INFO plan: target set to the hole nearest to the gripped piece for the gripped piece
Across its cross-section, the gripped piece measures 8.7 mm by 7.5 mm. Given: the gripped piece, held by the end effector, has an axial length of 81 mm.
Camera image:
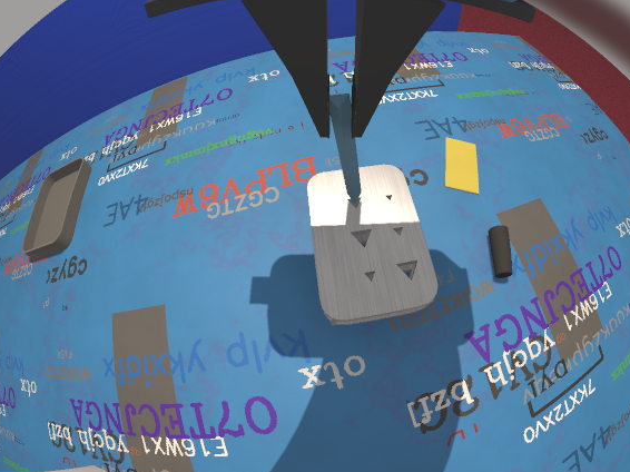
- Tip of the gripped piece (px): [354, 196]
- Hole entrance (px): [354, 201]
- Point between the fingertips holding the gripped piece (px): [340, 128]
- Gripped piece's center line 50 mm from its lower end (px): [346, 148]
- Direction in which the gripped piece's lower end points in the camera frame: [0.14, 0.39, 0.91]
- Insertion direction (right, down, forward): [0.05, 0.51, 0.86]
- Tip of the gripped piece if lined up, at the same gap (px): [355, 195]
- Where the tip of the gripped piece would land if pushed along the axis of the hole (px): [354, 202]

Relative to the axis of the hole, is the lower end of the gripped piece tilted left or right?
Right

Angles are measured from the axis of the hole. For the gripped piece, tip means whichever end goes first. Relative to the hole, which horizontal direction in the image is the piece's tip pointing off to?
Right

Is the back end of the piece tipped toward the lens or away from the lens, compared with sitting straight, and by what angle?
Toward the lens, 8°

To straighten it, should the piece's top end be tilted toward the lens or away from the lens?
Away from the lens, 8 degrees.

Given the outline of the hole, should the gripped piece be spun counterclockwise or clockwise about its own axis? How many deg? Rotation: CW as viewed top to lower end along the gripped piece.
Counterclockwise, 8 deg

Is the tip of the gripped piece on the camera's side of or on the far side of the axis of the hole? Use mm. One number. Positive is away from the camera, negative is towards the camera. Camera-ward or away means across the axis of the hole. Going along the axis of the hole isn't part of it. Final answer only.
-0.8
